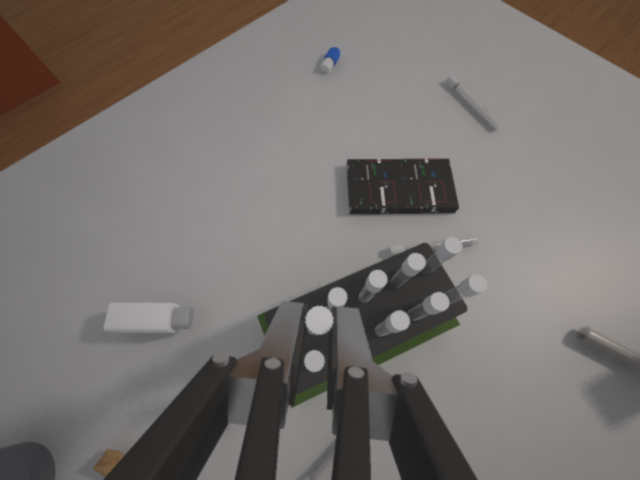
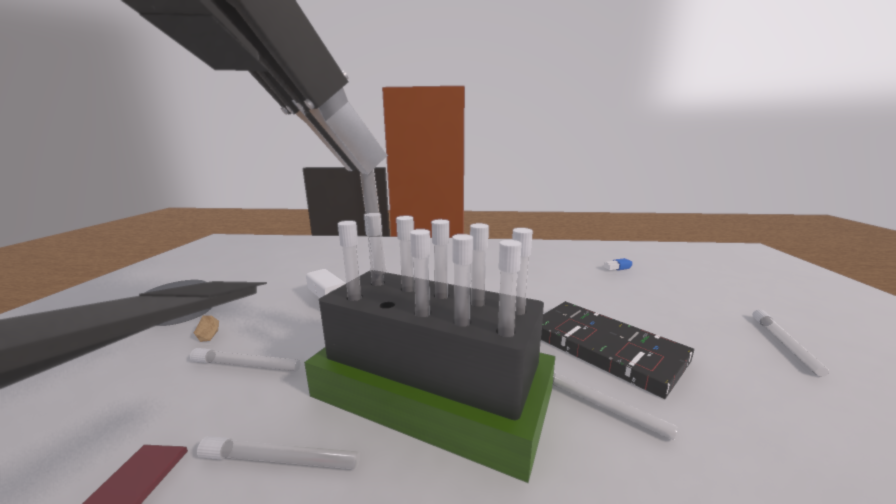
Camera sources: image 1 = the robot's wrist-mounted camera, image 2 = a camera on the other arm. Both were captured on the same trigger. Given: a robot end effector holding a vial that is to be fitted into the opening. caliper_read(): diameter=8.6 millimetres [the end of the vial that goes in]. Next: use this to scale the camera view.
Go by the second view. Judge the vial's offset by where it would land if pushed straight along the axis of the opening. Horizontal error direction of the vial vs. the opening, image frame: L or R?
L
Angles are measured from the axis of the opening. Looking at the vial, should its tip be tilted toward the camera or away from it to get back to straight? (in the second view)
toward
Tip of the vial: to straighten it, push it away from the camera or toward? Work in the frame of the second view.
Toward
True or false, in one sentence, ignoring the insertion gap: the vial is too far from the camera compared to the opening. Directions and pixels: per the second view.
True, it is too far from the camera.
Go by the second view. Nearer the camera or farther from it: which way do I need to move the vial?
Nearer the camera.
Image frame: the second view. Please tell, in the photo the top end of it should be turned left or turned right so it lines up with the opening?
right
